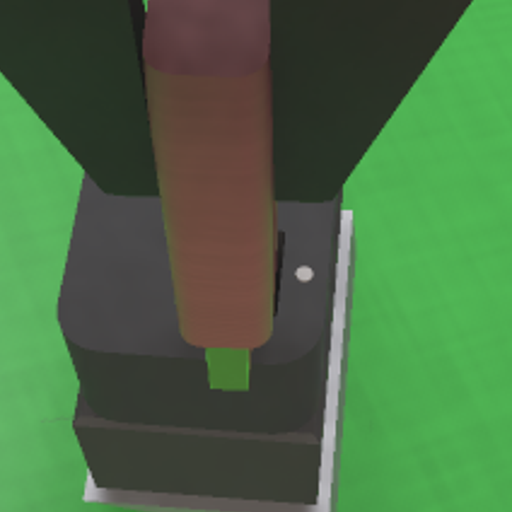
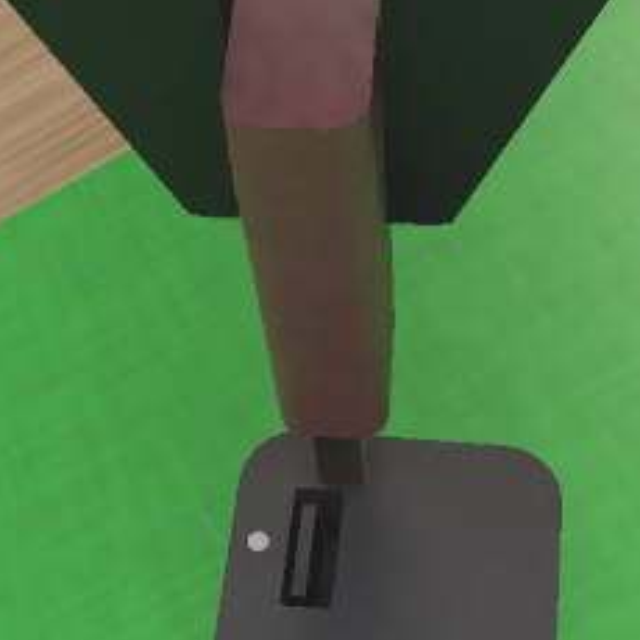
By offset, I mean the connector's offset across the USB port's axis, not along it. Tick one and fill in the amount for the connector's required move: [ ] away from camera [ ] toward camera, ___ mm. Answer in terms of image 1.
Away from camera, 11 mm

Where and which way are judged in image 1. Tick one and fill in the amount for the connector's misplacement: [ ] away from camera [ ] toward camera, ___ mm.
Toward camera, 11 mm

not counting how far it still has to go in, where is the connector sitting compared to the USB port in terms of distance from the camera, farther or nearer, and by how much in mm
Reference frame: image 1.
nearer, 11 mm

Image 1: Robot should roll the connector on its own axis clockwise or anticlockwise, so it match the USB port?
clockwise

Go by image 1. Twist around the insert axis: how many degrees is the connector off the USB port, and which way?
2.6°, counterclockwise

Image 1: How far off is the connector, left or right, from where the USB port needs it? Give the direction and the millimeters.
4 mm left

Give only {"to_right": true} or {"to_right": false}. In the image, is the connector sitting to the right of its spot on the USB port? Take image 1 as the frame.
{"to_right": false}

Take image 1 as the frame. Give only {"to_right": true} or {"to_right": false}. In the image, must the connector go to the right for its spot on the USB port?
{"to_right": true}
